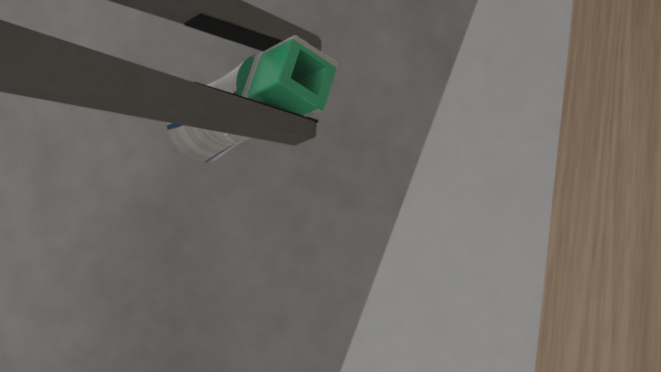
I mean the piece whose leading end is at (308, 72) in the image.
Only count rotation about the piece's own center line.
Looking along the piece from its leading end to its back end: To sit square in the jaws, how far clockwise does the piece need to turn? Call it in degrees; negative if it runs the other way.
-15

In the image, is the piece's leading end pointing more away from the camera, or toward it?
Toward

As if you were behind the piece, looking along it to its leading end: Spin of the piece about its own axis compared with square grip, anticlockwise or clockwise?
Anticlockwise

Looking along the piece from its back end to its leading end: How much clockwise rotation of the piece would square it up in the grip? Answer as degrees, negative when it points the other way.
15
